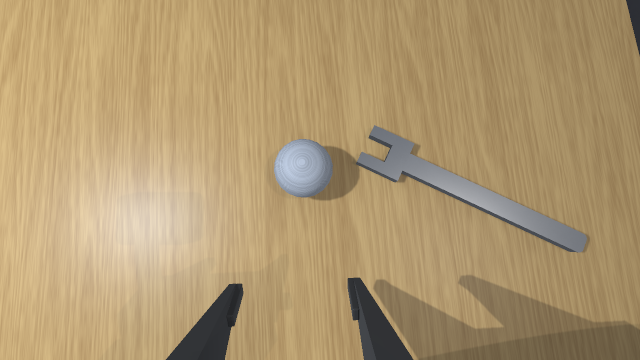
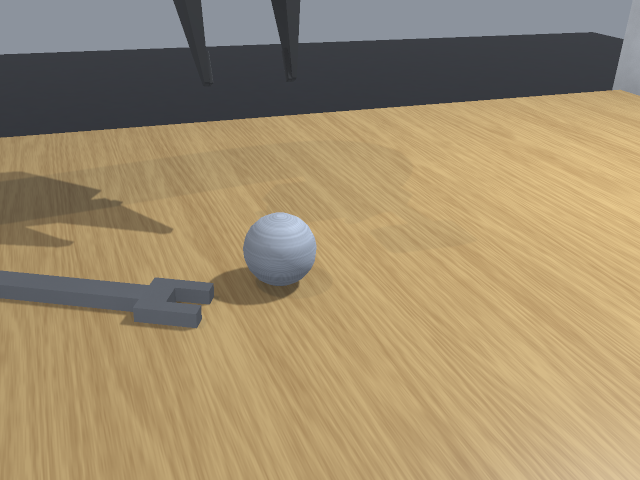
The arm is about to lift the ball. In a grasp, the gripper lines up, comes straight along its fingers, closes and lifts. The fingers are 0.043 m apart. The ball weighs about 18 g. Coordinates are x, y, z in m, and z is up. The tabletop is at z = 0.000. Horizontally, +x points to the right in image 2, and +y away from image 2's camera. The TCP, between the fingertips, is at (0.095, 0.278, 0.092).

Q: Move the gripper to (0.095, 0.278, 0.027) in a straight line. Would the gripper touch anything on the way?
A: No
